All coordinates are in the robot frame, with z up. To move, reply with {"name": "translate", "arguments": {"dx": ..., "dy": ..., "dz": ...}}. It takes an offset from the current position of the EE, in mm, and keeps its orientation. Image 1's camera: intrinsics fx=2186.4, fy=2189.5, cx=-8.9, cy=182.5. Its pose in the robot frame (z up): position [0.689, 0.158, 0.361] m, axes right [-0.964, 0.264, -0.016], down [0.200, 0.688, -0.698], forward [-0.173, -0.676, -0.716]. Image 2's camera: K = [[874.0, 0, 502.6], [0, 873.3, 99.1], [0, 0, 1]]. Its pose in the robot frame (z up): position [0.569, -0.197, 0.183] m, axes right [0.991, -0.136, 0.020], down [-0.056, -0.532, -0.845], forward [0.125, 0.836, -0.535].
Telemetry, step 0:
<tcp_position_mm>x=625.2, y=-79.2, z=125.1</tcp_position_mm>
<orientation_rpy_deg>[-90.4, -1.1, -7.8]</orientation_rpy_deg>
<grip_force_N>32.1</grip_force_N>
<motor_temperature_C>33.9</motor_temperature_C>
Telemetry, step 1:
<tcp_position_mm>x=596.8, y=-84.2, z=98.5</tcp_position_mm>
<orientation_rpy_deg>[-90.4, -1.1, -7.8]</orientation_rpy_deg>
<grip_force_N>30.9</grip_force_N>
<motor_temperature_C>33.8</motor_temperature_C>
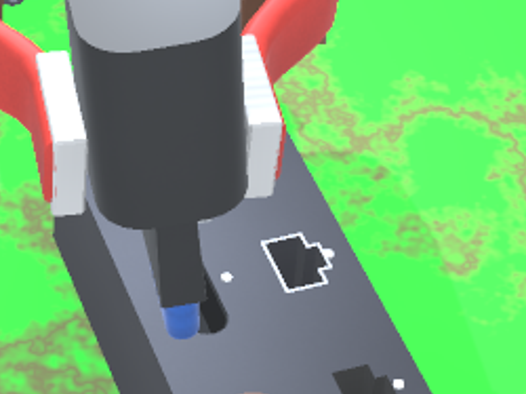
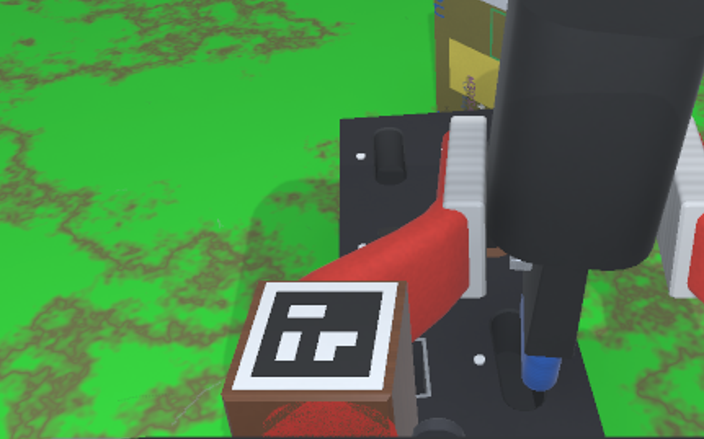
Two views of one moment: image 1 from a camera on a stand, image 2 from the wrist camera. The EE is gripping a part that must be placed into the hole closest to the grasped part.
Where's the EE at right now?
x=596.8, y=-84.2, z=98.5
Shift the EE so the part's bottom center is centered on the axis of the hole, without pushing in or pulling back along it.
{"name": "translate", "arguments": {"dx": -4.1, "dy": -2.1, "dz": 0.0}}
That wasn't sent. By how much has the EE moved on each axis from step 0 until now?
x=-28.4, y=-5.0, z=-26.6
